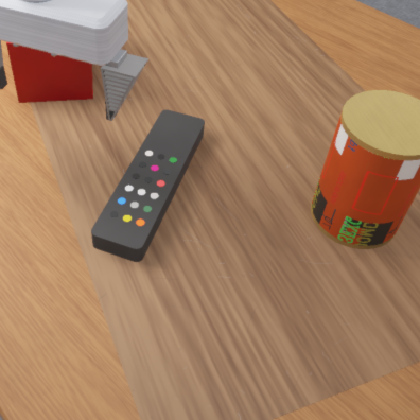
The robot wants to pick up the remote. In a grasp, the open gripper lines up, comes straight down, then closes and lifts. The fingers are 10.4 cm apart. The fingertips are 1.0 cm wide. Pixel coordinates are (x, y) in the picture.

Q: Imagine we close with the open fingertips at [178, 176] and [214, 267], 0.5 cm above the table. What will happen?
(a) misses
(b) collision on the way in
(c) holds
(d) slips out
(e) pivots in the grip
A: b
